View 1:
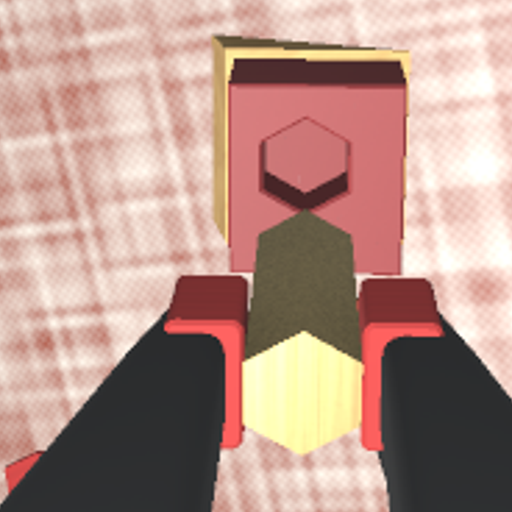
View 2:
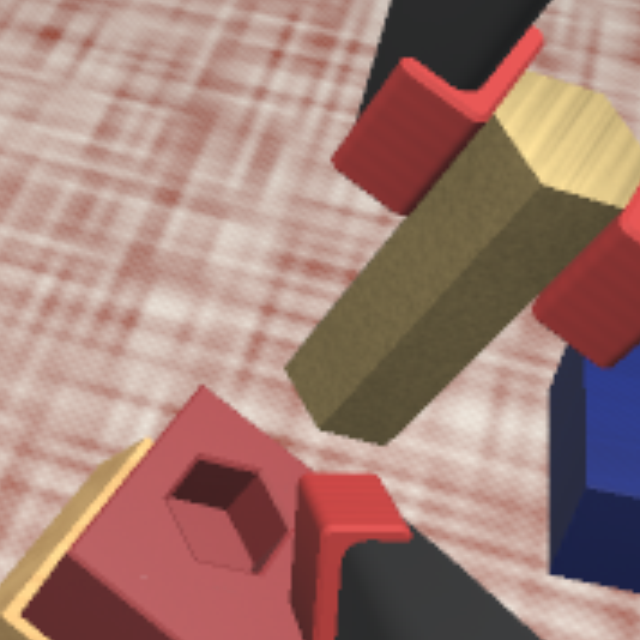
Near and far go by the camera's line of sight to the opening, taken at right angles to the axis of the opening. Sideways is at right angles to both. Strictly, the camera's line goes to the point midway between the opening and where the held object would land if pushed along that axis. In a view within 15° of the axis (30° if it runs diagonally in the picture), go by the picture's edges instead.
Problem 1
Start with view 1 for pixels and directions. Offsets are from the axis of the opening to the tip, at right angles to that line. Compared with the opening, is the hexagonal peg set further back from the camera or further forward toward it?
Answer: Further back
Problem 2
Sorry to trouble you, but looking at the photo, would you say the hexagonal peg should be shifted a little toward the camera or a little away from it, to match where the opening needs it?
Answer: toward
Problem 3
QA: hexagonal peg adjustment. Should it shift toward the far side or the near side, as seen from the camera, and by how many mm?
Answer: Near side, 2.9 mm
